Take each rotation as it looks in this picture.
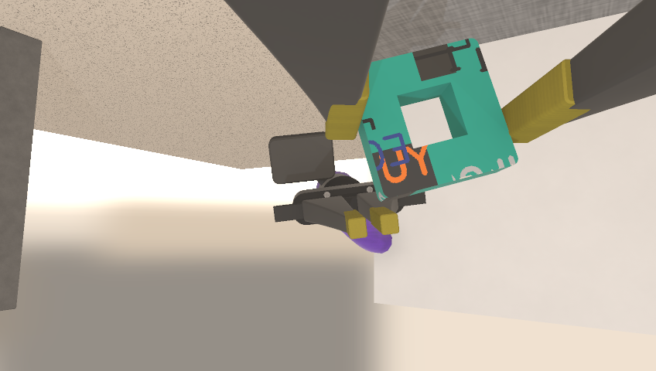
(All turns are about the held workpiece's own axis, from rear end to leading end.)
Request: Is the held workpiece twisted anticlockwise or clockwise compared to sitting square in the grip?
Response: anticlockwise
